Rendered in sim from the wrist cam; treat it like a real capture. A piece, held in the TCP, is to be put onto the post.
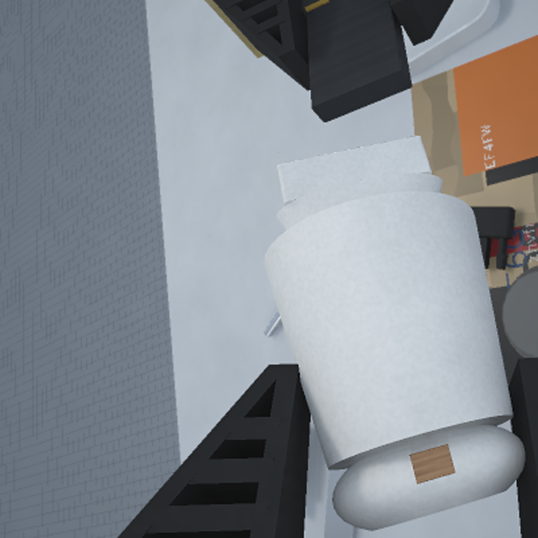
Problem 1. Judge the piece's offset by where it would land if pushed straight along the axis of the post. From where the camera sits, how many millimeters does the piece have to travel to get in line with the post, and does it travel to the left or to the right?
3.4 mm, to the right
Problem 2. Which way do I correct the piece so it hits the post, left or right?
right
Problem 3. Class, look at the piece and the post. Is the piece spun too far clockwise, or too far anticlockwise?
clockwise
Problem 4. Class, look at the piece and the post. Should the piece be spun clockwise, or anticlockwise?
anticlockwise
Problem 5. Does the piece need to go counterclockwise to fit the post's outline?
Yes
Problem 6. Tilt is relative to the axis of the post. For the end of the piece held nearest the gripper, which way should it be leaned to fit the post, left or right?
left
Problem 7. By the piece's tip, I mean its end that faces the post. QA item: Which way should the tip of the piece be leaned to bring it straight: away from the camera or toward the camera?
The tip should be leaned 5° away from the camera.
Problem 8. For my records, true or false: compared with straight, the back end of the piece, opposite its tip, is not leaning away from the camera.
False
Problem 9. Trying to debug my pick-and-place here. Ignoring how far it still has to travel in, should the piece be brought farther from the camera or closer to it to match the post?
Farther
